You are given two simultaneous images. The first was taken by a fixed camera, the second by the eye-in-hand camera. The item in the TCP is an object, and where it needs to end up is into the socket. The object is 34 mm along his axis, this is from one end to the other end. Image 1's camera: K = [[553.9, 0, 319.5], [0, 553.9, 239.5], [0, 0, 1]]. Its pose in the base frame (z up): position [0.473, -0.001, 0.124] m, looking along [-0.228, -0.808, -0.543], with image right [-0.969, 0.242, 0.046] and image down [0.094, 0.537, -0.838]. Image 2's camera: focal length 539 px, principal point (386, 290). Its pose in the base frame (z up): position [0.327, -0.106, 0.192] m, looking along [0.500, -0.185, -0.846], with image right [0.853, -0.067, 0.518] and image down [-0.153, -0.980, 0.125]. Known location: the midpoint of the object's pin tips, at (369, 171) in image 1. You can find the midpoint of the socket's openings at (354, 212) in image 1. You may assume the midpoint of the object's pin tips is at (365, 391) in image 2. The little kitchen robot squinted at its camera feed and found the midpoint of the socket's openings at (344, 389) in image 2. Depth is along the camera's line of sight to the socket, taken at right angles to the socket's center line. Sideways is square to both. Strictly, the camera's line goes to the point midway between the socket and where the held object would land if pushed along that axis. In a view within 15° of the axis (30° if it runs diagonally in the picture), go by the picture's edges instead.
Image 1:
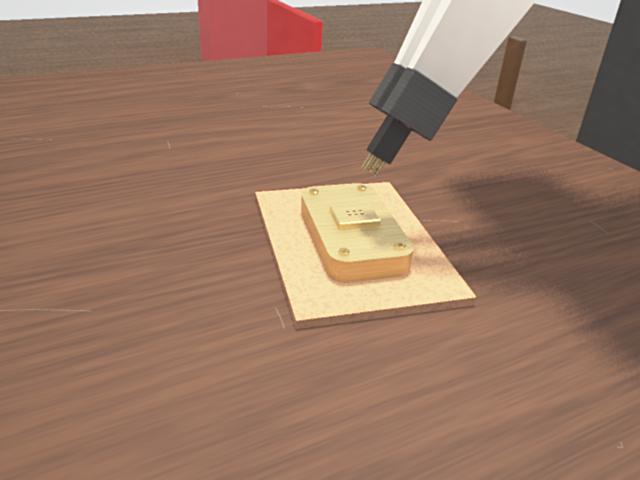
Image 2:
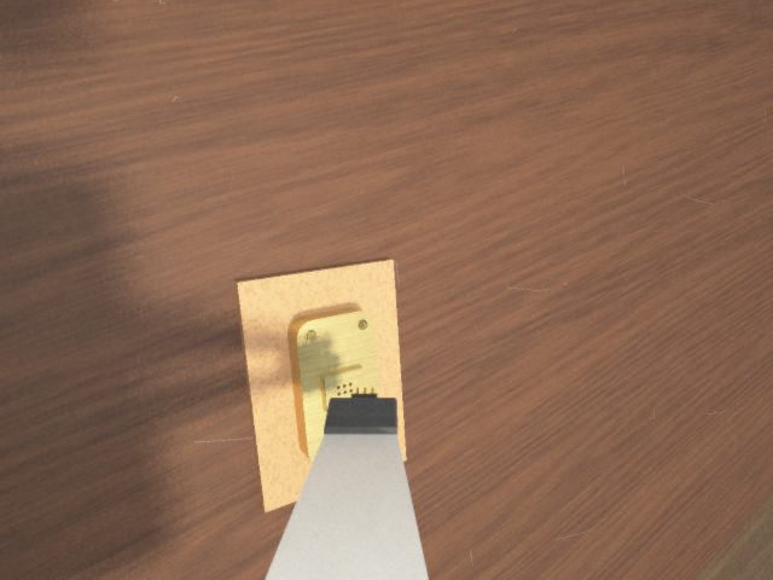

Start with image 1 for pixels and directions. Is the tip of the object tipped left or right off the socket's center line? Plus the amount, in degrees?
left, 26°
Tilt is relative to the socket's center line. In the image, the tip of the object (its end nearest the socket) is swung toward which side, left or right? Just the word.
left
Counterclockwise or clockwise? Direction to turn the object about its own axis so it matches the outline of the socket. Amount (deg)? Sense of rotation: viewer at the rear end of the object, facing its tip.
counterclockwise, 2°
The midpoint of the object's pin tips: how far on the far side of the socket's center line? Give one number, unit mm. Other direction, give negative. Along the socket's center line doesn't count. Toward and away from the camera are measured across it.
-4.6
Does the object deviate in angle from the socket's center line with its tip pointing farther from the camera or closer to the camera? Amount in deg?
closer, 20°
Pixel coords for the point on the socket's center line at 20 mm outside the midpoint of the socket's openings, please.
(359, 165)
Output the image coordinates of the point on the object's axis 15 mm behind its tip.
(391, 136)
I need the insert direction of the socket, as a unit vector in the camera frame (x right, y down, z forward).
[-0.05, 0.84, 0.54]
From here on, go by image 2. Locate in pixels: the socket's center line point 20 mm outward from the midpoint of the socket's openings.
(371, 405)
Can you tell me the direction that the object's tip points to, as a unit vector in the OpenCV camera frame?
[0.00, -0.32, 0.95]
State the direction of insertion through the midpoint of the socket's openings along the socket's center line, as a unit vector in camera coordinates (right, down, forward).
[-0.52, -0.12, 0.85]
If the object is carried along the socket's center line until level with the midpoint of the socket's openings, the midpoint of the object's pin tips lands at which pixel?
(339, 376)
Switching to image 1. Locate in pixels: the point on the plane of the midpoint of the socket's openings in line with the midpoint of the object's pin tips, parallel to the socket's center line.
(364, 219)
